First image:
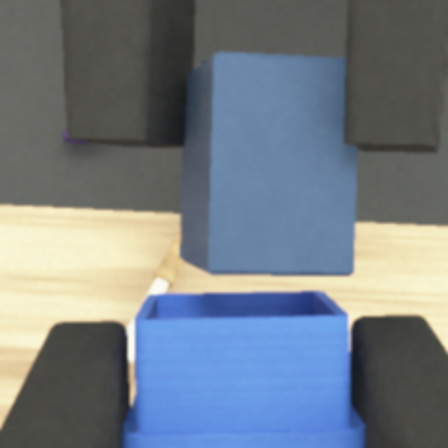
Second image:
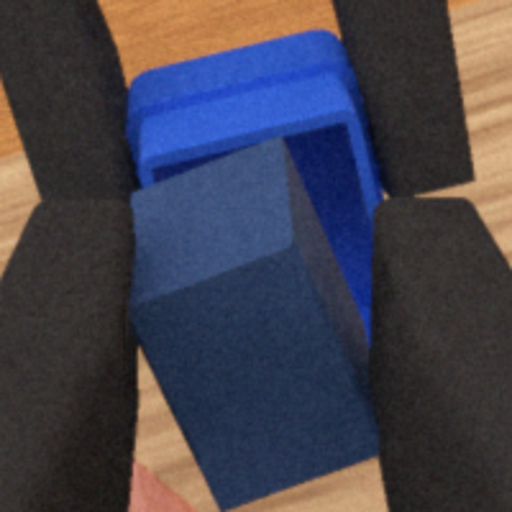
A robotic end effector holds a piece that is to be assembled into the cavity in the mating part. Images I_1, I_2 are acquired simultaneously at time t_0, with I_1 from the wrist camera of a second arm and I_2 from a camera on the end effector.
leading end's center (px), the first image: x=260, y=268
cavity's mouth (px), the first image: x=238, y=303
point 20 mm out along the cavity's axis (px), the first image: x=235, y=139
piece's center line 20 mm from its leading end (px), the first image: x=264, y=100
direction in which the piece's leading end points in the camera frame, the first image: [-0.03, 1.00, -0.03]
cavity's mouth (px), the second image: x=278, y=261
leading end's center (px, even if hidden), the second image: x=249, y=256
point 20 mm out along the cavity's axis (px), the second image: x=296, y=357
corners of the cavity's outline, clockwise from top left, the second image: x=150, y=168, x=346, y=121, x=399, y=350, x=213, y=395
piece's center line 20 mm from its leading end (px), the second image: x=254, y=357
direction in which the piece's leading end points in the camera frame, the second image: [0.00, -0.29, 0.96]
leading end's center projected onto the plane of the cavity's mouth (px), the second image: x=247, y=238
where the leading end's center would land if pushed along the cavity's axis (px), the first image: x=260, y=306
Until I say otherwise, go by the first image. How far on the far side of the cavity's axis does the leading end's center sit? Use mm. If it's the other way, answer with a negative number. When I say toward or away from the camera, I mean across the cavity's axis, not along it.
-3.4
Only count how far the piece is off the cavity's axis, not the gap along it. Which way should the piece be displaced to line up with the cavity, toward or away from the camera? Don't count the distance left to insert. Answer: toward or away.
away
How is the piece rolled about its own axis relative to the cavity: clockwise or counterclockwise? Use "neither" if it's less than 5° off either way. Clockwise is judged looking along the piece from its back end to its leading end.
counterclockwise
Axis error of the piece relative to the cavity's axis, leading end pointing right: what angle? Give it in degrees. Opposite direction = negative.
-3
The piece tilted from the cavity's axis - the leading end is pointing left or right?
left
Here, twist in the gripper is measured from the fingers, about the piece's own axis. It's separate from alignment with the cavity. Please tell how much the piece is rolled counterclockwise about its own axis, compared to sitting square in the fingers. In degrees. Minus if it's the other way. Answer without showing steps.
23
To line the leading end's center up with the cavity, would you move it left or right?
left
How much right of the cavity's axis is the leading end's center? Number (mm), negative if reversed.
2.7
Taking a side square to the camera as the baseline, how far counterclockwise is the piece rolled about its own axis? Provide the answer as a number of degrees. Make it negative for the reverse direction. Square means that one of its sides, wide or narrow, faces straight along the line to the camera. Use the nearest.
12
